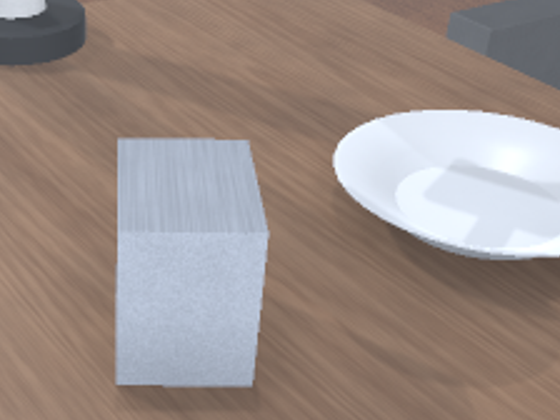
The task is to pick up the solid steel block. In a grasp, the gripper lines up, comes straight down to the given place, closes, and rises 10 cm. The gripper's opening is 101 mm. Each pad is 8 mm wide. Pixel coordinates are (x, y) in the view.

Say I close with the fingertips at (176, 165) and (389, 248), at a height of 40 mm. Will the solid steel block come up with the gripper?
No.
